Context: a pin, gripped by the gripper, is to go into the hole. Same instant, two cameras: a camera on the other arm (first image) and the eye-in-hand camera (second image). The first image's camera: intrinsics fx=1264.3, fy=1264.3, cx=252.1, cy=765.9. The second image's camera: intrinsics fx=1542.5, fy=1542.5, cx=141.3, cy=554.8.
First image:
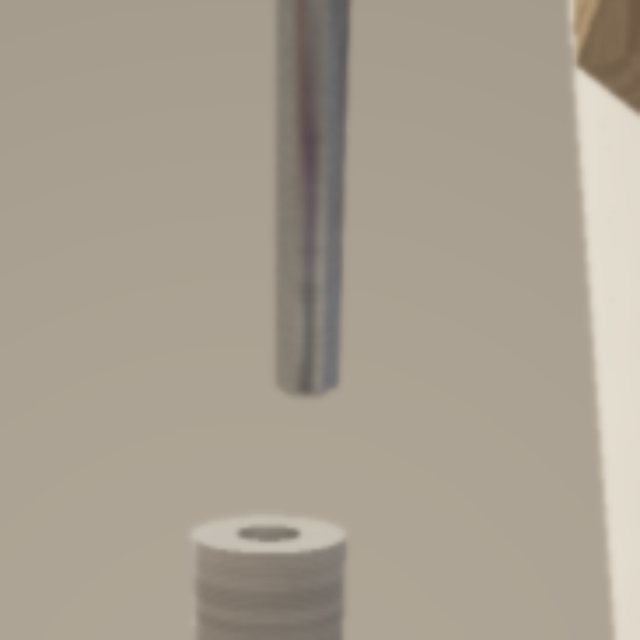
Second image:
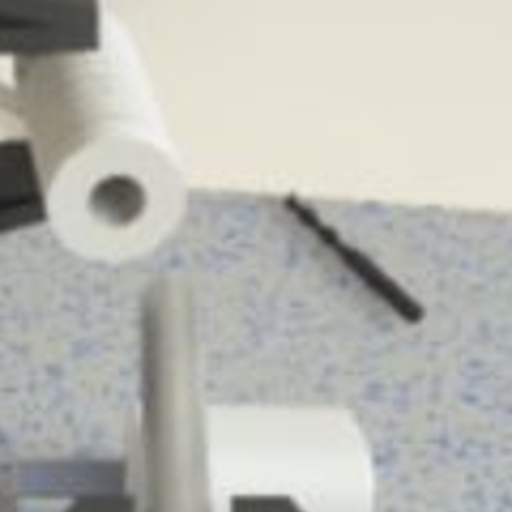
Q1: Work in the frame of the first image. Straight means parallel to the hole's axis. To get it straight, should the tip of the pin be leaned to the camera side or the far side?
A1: Lean it 9.4° to the camera side.
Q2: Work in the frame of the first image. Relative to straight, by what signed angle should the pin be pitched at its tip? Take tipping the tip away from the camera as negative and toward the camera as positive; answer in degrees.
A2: +9.4°
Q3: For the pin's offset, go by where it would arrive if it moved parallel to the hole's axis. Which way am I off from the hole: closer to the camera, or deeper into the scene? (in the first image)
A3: Deeper into the scene.
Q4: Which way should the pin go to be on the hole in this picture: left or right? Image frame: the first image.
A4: left
